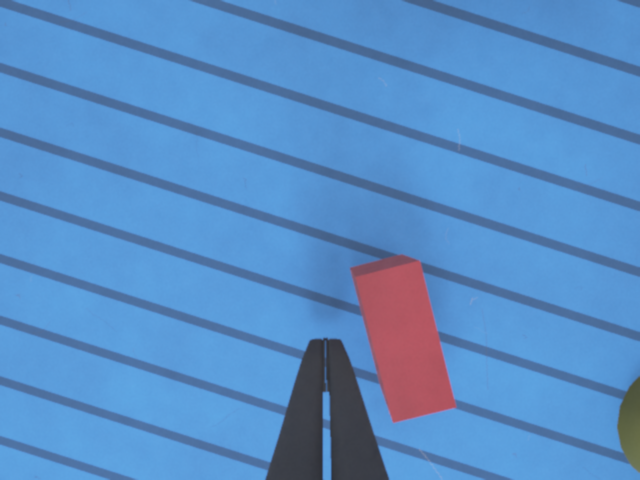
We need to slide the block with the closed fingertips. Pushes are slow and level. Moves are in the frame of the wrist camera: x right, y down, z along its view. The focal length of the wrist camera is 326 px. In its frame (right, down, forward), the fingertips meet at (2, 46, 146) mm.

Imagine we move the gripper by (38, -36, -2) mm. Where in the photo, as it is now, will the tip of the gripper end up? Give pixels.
(411, 262)

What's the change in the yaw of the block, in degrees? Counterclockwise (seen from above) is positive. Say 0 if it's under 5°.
-47
